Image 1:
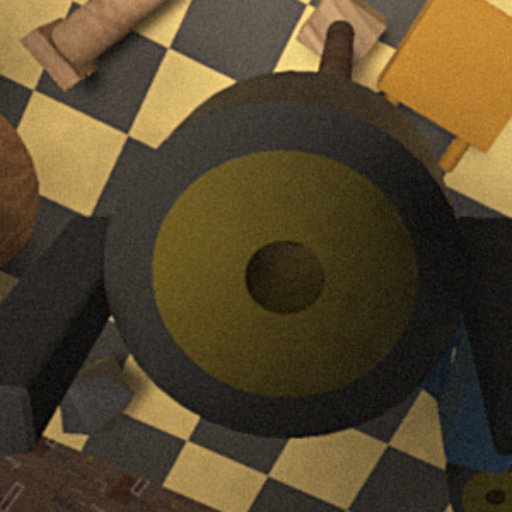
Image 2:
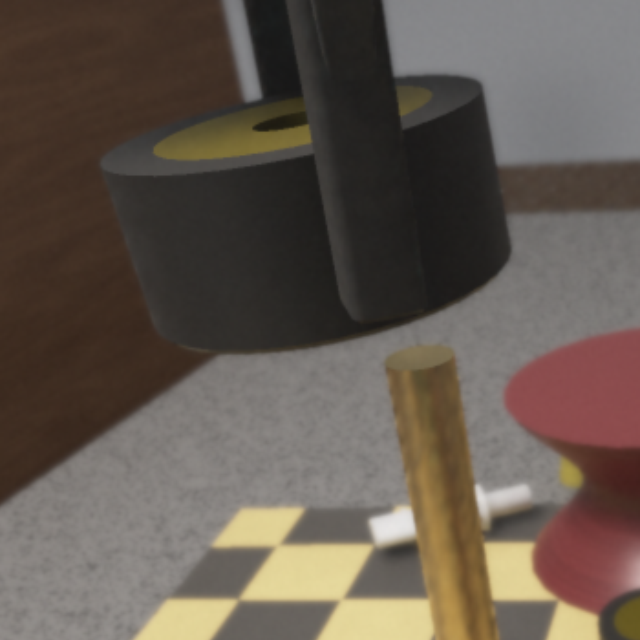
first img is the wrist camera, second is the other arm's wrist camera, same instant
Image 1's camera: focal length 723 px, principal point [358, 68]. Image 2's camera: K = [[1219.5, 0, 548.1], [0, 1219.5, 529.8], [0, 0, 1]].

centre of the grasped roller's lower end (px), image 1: [299, 214]
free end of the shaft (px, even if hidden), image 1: [310, 233]
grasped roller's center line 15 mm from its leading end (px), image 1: [287, 264]
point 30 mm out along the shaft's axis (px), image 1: [291, 355]
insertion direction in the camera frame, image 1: [0.01, -0.24, 0.97]
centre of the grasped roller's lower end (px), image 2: [336, 285]
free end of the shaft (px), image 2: [419, 357]
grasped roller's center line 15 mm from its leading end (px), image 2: [302, 151]
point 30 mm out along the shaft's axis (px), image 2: [374, 94]
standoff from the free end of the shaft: 10.5 mm
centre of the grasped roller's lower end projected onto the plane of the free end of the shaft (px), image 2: [353, 372]
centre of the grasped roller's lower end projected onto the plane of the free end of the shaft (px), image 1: [305, 184]
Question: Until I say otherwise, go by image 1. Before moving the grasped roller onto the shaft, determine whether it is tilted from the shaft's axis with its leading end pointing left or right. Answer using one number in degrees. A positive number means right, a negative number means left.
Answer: 0.8
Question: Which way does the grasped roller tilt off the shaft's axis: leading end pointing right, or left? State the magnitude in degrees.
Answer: right, 0.8°
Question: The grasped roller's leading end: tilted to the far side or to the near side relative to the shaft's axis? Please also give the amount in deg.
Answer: far side, 2.9°
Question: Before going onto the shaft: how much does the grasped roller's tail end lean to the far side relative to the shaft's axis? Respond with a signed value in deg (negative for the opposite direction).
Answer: -2.9
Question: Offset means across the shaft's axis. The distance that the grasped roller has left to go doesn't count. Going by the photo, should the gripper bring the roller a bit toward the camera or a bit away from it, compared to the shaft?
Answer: A bit away from the camera, 7.8 mm.
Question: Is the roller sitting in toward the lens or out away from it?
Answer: in
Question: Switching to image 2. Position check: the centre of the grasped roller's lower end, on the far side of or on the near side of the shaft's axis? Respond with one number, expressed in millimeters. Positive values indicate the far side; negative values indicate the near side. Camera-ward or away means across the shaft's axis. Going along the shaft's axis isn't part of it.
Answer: -1.6
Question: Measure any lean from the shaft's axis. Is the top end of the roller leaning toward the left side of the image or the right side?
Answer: Left side
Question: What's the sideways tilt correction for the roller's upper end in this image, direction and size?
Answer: Right, 3.0°
